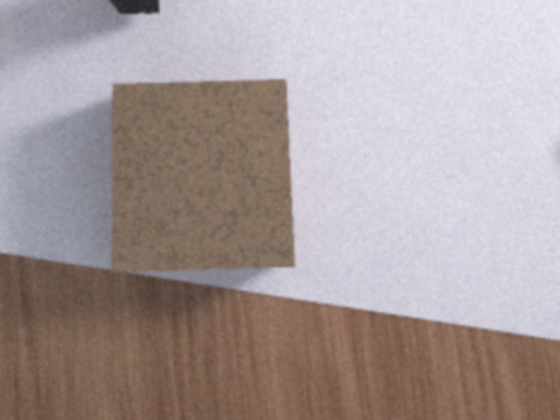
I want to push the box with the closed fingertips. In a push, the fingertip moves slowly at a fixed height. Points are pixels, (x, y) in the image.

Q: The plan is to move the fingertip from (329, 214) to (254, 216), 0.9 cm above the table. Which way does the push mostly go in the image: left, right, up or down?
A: left

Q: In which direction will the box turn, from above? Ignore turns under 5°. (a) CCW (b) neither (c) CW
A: c
